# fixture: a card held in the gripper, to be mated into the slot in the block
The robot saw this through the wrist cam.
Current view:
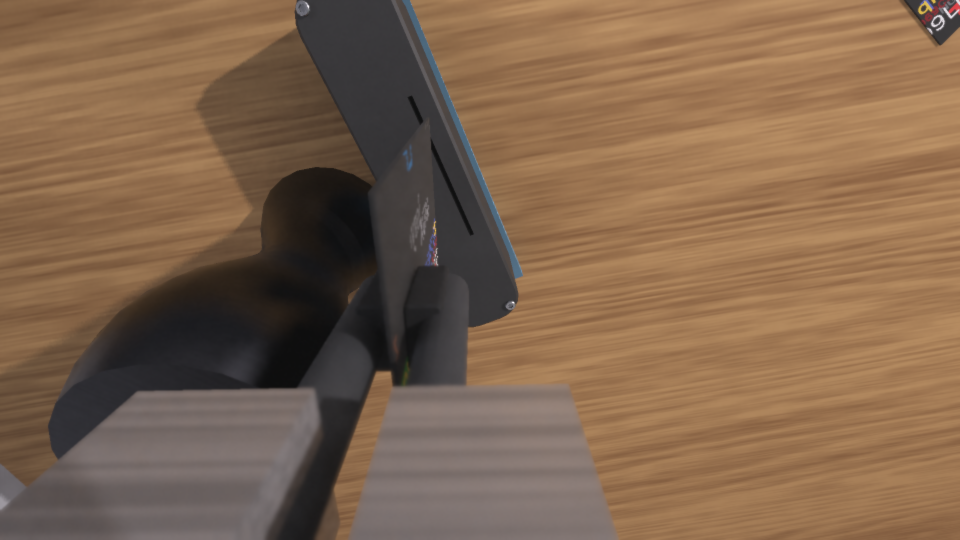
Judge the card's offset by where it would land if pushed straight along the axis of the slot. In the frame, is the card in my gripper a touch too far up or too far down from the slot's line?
down
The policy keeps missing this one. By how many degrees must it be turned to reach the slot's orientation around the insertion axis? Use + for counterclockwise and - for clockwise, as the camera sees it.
22°
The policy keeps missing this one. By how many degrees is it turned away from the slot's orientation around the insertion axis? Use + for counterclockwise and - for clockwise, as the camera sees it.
-22°
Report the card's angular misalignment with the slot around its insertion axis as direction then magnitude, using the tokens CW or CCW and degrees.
CW 22
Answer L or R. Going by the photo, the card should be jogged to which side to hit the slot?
R
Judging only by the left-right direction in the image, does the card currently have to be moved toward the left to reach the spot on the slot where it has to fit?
No
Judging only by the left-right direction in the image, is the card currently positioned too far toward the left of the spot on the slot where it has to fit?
Yes
